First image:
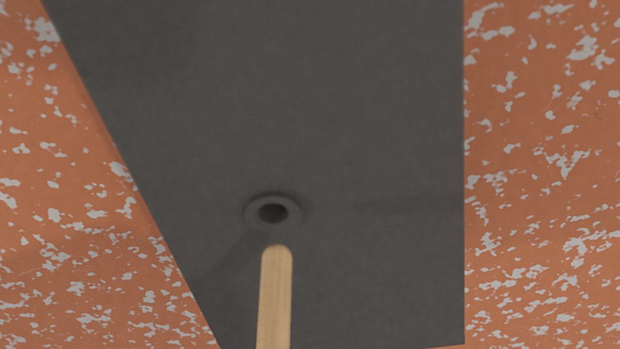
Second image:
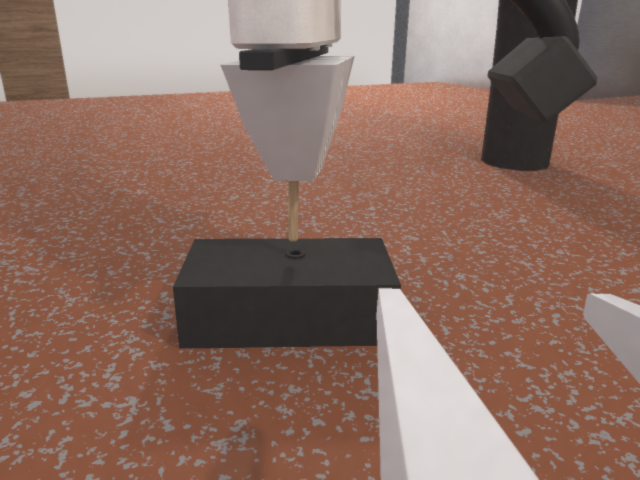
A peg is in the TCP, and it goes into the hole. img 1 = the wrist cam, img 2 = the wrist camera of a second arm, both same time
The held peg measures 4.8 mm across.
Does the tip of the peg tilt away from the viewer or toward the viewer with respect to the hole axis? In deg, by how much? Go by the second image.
Toward, 1.9 degrees
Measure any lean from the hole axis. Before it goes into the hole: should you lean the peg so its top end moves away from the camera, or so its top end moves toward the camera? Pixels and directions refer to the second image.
toward
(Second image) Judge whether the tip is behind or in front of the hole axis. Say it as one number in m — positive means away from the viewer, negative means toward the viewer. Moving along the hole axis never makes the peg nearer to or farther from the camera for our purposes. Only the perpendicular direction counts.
-0.001
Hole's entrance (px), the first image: [273, 215]
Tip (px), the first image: [277, 247]
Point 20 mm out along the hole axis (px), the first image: [272, 317]
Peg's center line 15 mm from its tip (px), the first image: [273, 327]
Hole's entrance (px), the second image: [295, 252]
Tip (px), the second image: [293, 241]
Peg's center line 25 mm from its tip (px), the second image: [293, 192]
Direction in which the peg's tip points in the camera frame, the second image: [-0.02, 0.94, 0.35]
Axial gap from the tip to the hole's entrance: 0.006 m
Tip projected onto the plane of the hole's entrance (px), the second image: [293, 252]
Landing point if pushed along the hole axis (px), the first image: [277, 219]
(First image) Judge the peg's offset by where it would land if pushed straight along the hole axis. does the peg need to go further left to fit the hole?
yes
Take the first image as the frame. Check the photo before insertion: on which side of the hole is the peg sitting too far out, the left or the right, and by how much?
The right, 1 mm
